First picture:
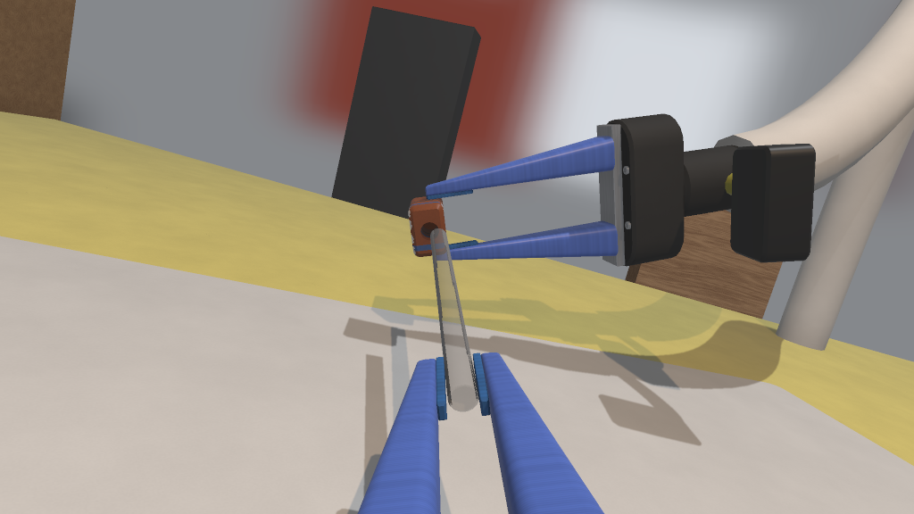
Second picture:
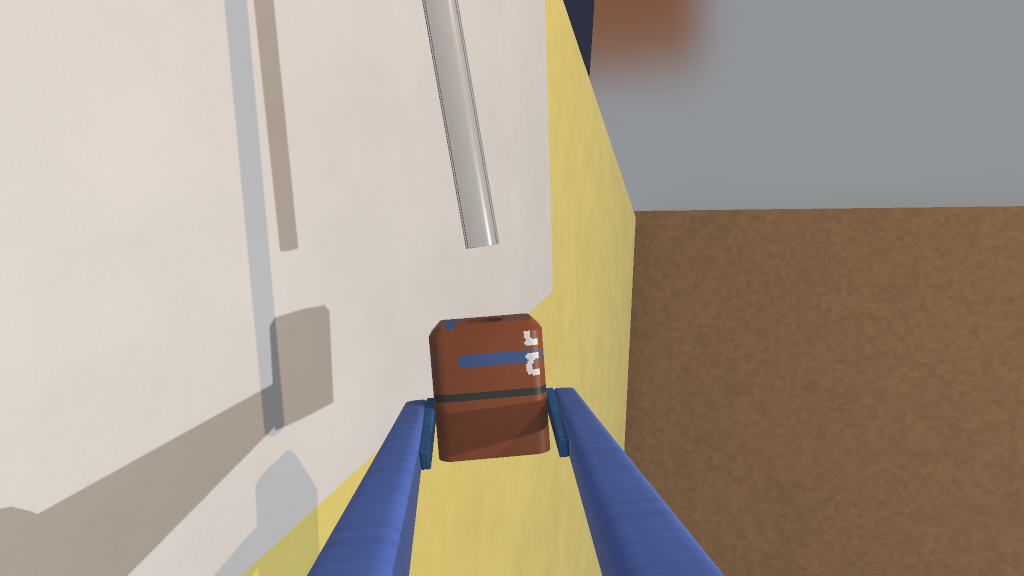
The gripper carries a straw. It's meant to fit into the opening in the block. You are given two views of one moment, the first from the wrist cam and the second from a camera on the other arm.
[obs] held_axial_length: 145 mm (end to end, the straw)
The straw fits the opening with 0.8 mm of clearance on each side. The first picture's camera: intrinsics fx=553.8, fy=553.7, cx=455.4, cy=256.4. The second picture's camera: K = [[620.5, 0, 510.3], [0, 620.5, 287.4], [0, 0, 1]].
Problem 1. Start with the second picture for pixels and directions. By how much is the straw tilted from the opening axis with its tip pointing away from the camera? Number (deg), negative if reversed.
+2

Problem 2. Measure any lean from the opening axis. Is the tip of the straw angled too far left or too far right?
Too far right

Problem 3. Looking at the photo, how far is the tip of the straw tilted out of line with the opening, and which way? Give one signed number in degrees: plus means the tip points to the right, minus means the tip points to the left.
5°

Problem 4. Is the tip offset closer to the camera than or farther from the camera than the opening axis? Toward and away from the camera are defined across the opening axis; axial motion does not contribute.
Closer
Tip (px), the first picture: [438, 236]
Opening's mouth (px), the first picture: [429, 231]
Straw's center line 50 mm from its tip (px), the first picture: [443, 271]
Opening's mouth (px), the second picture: [484, 320]
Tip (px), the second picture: [482, 245]
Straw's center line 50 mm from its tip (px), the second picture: [447, 44]
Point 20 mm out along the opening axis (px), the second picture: [478, 244]
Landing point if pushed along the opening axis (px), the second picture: [488, 322]
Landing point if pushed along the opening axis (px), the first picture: [438, 228]
